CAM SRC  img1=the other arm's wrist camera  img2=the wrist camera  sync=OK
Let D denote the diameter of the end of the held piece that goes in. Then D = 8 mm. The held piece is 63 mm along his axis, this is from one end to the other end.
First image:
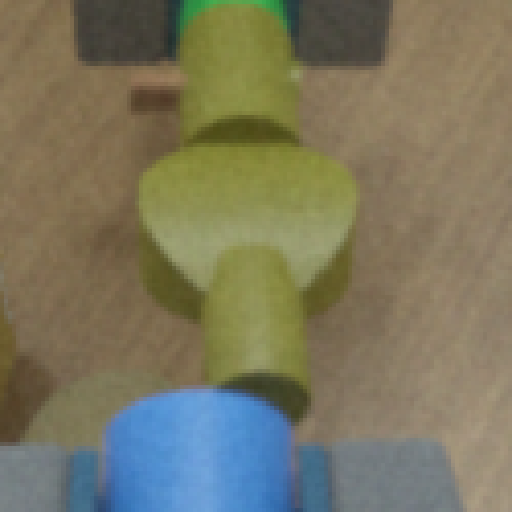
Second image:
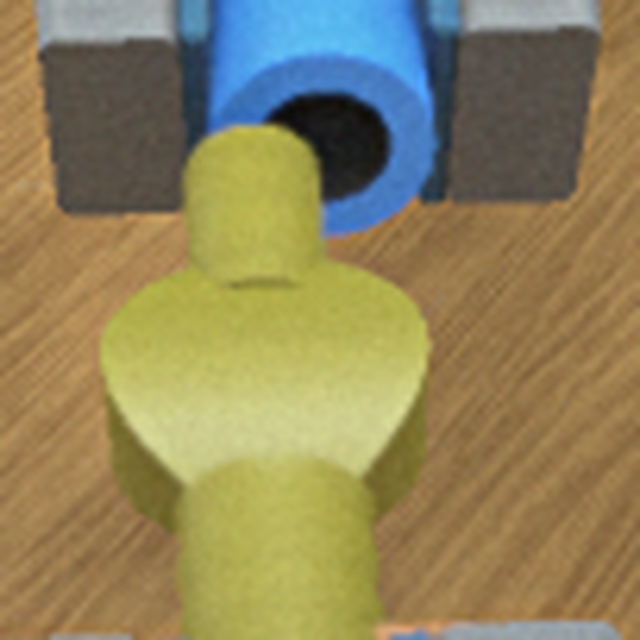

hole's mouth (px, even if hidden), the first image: x=198, y=438
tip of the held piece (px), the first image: x=258, y=405
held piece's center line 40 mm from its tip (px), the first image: x=235, y=52
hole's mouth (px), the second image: x=323, y=147
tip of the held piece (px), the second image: x=251, y=169
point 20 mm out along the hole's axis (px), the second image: x=340, y=359
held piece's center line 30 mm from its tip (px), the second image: x=279, y=585
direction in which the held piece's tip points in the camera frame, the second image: [-0.05, -0.63, 0.78]
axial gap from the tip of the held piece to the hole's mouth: 2.5 mm
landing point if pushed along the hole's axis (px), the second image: x=250, y=146
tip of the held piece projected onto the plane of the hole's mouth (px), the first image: x=260, y=436

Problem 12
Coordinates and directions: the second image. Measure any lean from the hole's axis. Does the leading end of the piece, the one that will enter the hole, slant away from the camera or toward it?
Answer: toward

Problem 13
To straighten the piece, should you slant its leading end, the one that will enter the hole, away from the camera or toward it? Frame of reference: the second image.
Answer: away

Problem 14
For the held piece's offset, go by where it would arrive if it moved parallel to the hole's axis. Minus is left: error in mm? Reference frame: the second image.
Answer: -4.5 mm

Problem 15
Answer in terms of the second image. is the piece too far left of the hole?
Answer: yes

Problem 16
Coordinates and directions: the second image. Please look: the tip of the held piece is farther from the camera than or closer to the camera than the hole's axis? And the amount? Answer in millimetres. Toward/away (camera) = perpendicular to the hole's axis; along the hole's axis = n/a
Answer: closer, 0.4 mm

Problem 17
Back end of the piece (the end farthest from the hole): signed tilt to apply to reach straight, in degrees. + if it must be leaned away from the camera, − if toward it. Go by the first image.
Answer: -9.5°

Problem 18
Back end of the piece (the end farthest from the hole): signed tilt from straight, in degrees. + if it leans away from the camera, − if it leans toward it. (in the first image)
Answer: 9.5°
